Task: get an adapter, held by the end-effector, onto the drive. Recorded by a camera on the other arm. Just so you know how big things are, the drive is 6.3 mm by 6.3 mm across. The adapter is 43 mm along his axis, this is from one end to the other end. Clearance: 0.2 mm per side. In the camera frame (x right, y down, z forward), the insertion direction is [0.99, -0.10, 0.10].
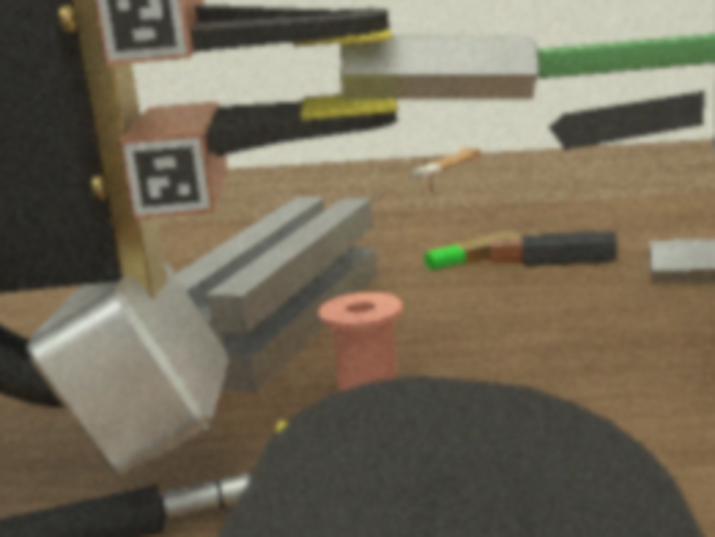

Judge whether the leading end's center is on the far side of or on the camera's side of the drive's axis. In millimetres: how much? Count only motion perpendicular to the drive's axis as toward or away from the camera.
Hard to tell from this view: probably between 12 mm to the camera's side and 2 mm to the far side. I'd look again from closer, or from another side.
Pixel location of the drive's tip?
(537, 63)
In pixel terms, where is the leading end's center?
(531, 66)
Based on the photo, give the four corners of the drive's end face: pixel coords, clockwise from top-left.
(533, 48), (539, 51), (540, 79), (535, 75)
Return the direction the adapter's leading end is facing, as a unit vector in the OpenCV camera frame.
[0.99, -0.02, 0.12]
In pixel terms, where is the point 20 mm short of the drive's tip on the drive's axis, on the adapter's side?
(450, 71)
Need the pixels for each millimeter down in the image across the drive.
4.4
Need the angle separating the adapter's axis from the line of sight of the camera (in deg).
78.7 degrees
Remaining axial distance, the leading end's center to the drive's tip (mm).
2 mm
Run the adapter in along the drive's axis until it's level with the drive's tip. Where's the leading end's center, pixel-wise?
(538, 65)
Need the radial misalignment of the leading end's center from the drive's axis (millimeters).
2 mm
